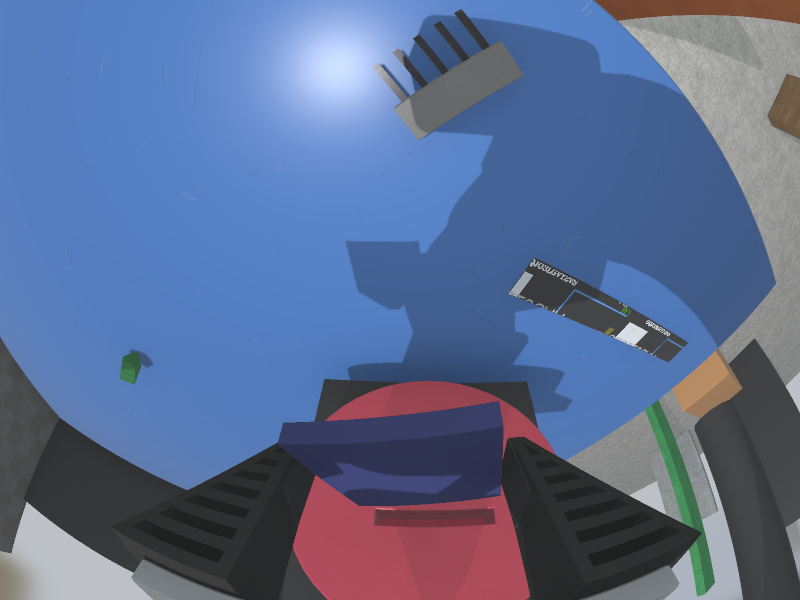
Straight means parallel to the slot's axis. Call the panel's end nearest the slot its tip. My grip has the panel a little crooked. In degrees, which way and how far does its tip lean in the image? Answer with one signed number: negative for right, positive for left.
-14°
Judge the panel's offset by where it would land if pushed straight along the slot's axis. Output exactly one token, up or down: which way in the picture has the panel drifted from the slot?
up
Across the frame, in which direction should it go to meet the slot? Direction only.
right
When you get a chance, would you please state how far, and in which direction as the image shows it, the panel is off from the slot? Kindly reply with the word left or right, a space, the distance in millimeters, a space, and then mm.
left 4.9 mm
